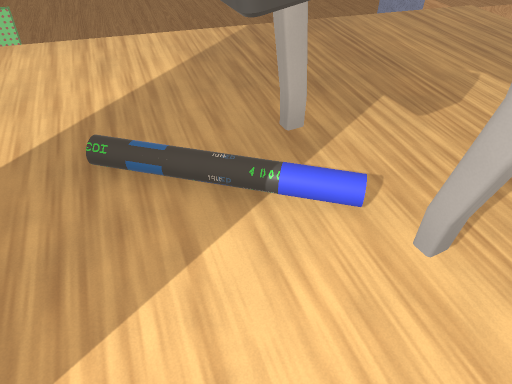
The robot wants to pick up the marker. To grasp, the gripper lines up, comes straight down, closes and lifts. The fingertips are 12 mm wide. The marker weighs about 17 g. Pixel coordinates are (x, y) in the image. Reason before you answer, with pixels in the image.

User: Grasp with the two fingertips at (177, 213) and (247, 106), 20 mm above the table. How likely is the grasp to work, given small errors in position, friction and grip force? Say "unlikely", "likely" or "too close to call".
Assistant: Way in: clear.
Between the pads: nothing. They close 4 mm short of it.
Answer: unlikely
